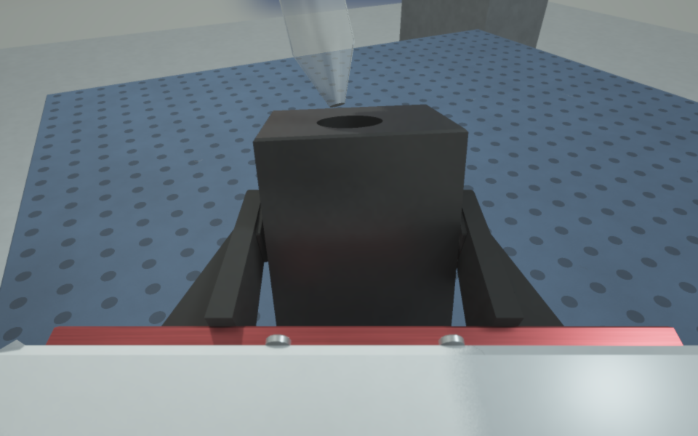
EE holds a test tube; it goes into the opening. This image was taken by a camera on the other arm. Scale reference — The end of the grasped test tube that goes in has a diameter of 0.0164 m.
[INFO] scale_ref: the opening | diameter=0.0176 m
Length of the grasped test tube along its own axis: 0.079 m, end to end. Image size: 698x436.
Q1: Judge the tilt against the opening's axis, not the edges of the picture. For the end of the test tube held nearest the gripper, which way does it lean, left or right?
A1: left
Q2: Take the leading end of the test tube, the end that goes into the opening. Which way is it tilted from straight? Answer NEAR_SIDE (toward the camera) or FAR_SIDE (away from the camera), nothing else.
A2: NEAR_SIDE
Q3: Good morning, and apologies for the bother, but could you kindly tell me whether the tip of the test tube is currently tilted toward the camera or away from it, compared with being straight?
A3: Toward
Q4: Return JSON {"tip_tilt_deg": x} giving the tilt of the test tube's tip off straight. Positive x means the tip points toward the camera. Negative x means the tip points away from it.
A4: {"tip_tilt_deg": 19}
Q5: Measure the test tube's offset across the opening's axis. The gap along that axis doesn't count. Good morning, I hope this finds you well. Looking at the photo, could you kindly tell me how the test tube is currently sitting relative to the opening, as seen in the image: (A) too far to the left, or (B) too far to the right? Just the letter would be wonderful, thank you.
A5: A
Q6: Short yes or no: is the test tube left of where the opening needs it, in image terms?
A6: Yes
